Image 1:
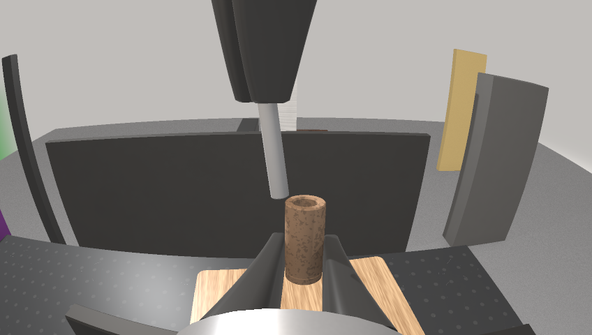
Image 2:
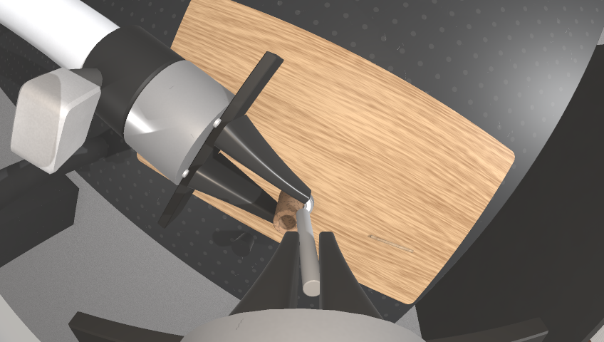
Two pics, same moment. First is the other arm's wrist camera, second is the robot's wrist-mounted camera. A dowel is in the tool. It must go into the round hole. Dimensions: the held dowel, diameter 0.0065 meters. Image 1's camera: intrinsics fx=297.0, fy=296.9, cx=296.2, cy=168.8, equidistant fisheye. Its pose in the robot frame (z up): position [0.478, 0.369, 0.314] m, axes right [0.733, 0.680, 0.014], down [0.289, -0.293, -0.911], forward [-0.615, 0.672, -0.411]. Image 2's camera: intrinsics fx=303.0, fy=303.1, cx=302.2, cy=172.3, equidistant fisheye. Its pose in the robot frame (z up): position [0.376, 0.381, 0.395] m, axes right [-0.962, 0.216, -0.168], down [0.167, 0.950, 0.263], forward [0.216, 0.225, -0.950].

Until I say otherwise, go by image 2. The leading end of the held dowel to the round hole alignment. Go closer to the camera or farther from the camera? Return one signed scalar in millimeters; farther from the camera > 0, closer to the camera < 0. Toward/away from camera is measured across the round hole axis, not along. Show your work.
Image 2: tip at (302, 214), round hole at (287, 223)
Image 1: tip at (280, 196), round hole at (305, 201)
Let g be the gap along the axis, d the offset away from image 2's camera, and s the offset to the right in image 2
s ≈ 7.1 mm
In image 2 it looks -5.5 mm out along the axis: 0.51 g + 0.86 d - 0.04 s = -5.5
In image 1 it looks 1.6 mm out along the axis: 0.93 g + 0.18 d + 0.31 s = 1.6
Solving: g = 0.6 mm, d = -6.4 mm
Answer: 6.4
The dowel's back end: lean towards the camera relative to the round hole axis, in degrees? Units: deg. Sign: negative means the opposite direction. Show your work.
Tip at (302, 214)
50 mm back along its center line: (310, 271)
If it were straight, that would be at (297, 283)
The difference has a component of 12.4 px closer to the camera
At about 2.19 px/mm, that's 12.4 / 2.19 = 5.7 mm
Its back end leans asin(5.7 / 50) = 7° that way, so its tip points farther from the camera
Answer: 7
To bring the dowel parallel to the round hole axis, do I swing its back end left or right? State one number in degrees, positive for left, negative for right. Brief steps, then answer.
Tip at (302, 214)
50 mm back along its center line: (310, 271)
If it were straight, that would be at (297, 283)
The difference has a component of 11.3 px right
At about 2.94 px/mm, that's 11.3 / 2.94 = 3.8 mm
Its back end leans asin(3.8 / 50) = 4° that way, so its tip points left
Answer: 4
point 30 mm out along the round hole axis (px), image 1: (307, 114)
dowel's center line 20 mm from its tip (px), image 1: (272, 141)
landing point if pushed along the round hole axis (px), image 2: (302, 213)
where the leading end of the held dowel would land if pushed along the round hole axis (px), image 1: (280, 197)
